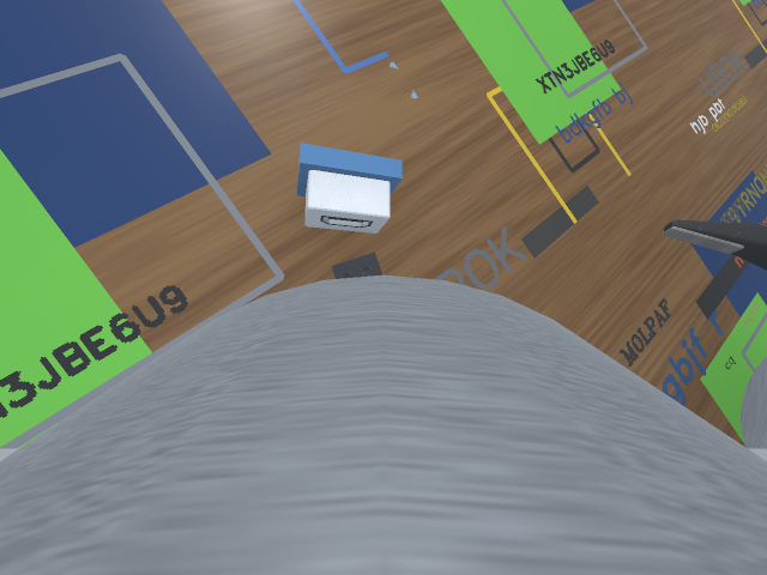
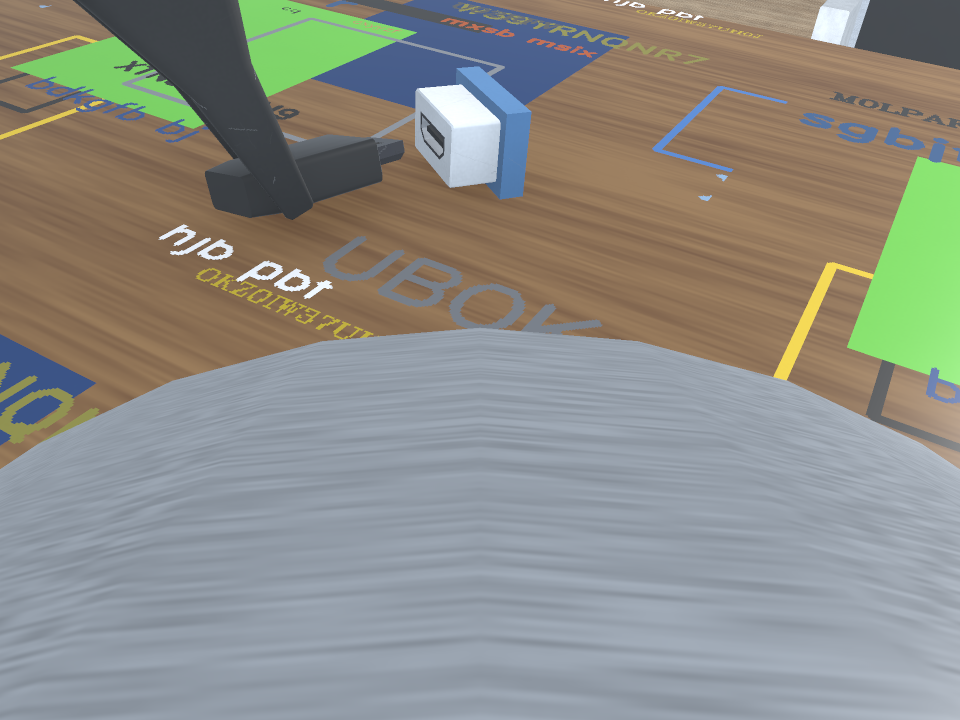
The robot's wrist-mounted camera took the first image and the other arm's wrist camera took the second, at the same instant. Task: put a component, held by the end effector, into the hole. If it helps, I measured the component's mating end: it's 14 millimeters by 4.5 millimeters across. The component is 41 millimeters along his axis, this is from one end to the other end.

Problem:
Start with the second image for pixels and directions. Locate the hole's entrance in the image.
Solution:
(432, 137)

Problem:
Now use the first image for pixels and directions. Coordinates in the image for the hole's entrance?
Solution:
(346, 222)

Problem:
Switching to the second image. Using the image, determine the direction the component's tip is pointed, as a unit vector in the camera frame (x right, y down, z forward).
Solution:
[0.74, -0.37, 0.56]

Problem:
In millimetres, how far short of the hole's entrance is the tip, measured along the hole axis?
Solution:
12.2 mm

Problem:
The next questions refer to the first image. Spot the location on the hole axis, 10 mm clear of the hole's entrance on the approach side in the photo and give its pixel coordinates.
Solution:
(345, 252)

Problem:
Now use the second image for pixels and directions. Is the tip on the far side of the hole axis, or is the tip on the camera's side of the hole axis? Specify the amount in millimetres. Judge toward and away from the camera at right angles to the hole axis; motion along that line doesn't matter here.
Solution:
Camera's side, 2.4 mm

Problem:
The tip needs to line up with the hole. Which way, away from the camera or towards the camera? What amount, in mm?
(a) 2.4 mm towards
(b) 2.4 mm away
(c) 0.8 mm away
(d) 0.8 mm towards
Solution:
b

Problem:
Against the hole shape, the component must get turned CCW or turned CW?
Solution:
CW

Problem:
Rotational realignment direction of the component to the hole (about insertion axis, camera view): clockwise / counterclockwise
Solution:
clockwise

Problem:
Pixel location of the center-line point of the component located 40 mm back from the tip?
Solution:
(232, 192)

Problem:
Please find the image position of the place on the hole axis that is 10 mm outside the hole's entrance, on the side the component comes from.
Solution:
(392, 141)

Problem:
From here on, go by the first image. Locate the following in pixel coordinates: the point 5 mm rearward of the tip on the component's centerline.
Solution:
(358, 275)

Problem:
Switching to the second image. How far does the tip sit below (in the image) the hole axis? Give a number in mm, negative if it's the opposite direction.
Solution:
1.3

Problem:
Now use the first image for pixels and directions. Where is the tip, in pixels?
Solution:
(353, 260)

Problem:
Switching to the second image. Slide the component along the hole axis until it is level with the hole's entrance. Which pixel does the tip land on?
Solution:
(436, 142)

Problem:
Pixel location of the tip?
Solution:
(387, 147)

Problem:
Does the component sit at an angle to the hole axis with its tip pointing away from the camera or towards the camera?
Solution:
Away

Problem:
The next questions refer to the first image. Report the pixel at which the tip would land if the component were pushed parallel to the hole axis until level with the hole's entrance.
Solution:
(354, 223)
